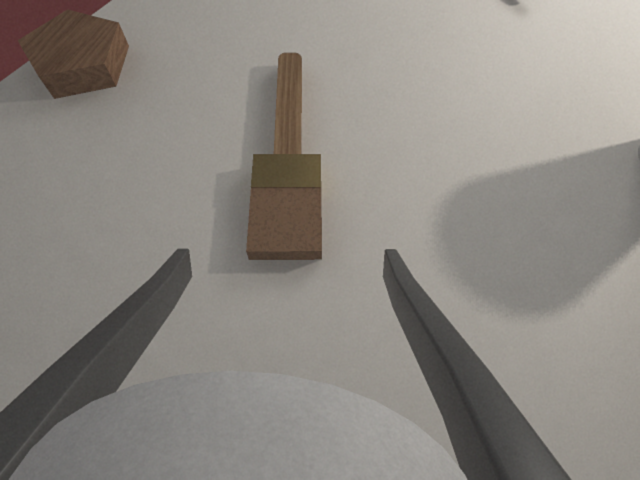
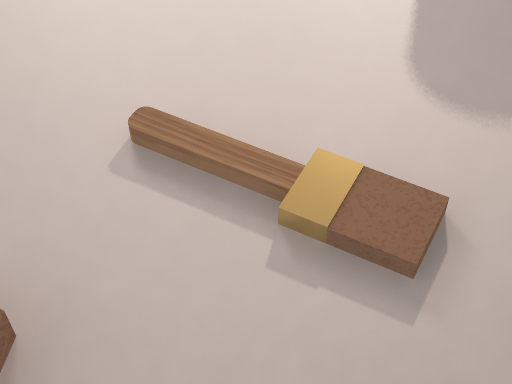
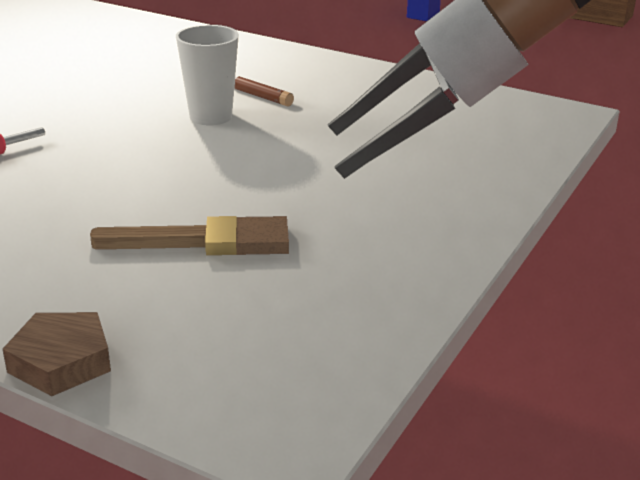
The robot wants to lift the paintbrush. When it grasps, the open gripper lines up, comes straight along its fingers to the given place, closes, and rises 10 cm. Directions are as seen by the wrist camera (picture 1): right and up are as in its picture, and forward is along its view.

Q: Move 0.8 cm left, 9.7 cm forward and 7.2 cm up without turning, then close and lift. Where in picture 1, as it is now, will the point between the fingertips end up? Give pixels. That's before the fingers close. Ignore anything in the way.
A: [285, 140]

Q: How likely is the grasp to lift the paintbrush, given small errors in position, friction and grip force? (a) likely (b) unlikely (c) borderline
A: b

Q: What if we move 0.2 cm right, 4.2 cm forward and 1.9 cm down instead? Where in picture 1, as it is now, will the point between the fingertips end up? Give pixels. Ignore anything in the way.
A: [297, 297]

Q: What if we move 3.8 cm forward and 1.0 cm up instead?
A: [293, 238]

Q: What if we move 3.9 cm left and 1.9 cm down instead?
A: [190, 312]
